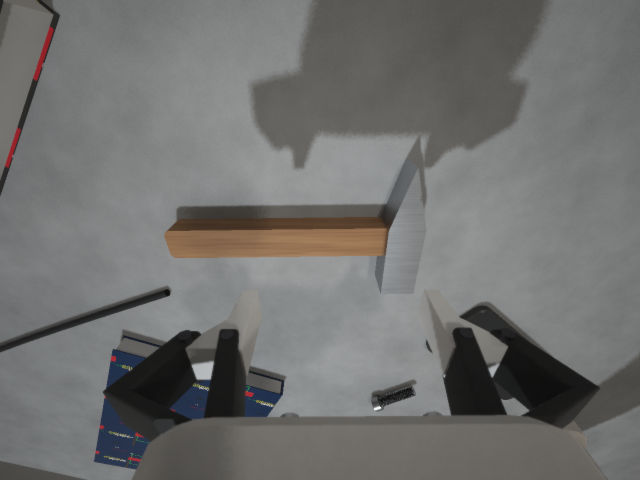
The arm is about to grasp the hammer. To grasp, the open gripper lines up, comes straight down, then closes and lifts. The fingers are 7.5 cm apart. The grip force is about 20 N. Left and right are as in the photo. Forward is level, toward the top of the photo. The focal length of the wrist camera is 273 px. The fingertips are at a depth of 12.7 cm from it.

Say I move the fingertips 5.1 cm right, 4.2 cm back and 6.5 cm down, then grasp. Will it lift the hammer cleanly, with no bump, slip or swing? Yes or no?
Yes

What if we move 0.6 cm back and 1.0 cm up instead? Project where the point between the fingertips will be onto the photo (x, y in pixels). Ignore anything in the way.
(341, 329)

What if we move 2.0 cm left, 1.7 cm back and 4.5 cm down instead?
(303, 275)

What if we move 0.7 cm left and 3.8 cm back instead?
(323, 357)

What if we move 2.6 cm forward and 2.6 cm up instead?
(348, 299)

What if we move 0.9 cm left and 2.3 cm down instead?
(320, 274)

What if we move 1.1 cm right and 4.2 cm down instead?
(354, 255)

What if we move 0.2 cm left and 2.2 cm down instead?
(334, 275)

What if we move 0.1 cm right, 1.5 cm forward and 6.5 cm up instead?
(366, 451)
